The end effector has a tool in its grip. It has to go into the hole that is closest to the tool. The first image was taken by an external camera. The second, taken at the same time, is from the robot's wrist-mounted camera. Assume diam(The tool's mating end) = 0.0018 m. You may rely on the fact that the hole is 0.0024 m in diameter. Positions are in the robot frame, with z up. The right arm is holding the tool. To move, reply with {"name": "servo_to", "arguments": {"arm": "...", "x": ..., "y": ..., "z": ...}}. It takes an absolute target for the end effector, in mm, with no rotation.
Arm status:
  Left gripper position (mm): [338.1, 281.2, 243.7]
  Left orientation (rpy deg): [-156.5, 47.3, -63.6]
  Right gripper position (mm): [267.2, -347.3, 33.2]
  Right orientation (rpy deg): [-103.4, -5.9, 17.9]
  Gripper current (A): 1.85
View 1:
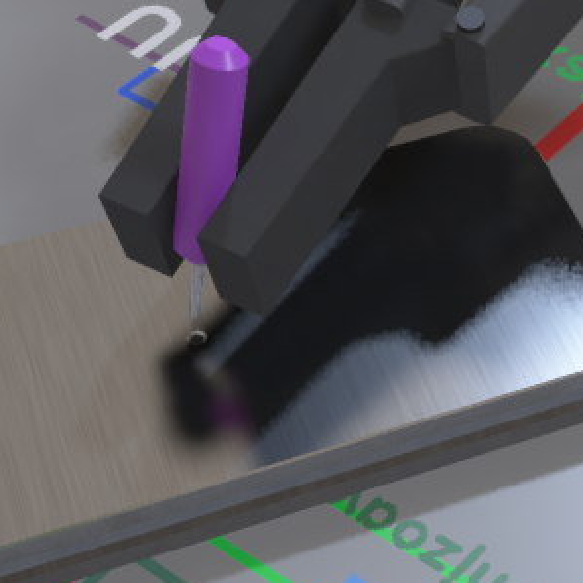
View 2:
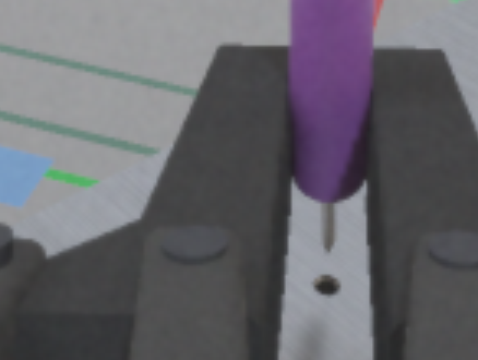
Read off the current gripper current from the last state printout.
1.85 A
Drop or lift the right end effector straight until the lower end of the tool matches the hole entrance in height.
{"name": "servo_to", "arguments": {"arm": "right", "x": 267.2, "y": -347.3, "z": 29.1}}
